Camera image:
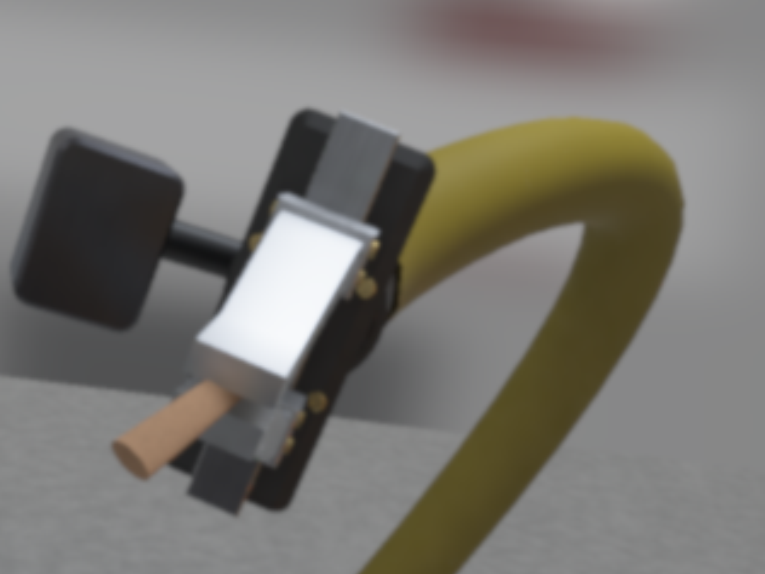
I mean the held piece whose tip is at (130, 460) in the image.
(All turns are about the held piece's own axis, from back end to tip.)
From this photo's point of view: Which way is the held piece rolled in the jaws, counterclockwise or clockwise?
clockwise

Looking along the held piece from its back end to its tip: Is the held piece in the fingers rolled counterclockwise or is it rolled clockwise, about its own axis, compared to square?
counterclockwise

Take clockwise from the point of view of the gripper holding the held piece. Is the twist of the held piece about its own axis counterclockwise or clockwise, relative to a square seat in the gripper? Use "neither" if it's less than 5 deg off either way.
counterclockwise

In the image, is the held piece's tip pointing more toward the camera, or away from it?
toward

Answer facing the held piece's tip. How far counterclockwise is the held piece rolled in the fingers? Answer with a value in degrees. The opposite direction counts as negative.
-24
